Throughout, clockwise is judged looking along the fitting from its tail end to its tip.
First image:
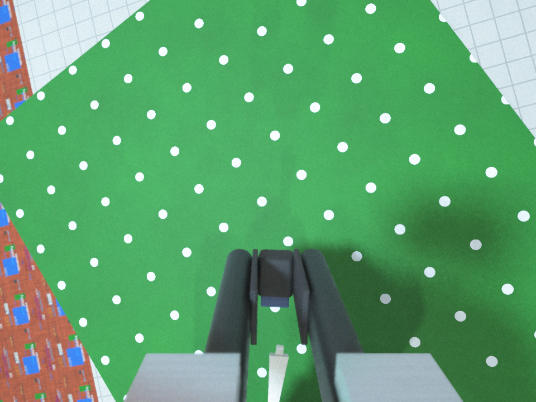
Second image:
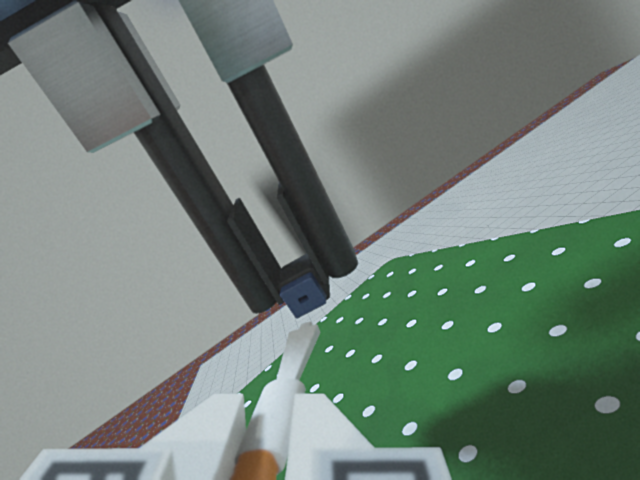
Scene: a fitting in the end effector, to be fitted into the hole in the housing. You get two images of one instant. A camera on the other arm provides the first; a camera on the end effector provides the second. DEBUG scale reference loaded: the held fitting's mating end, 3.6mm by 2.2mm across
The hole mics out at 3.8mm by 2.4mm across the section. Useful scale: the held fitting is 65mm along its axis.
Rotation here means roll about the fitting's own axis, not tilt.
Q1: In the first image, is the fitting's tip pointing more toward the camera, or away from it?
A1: Toward
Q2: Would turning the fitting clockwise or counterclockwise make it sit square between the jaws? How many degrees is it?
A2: Clockwise, 20.3°
